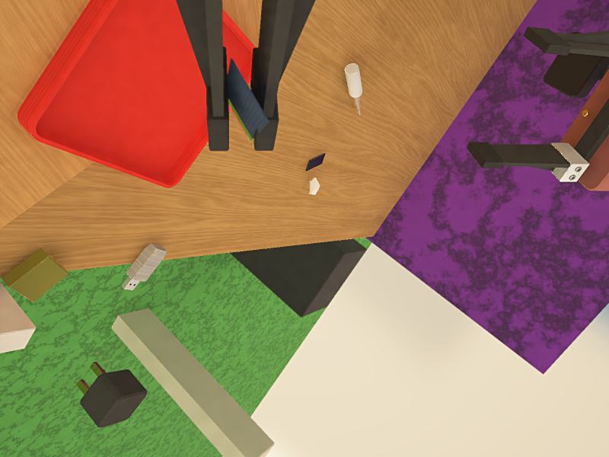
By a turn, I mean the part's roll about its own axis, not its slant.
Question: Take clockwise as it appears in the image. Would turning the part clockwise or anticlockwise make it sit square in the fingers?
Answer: clockwise
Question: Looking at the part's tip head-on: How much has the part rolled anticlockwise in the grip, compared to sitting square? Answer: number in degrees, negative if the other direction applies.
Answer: -29.8
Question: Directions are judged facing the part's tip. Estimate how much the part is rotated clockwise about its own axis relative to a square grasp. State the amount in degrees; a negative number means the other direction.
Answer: +29.8
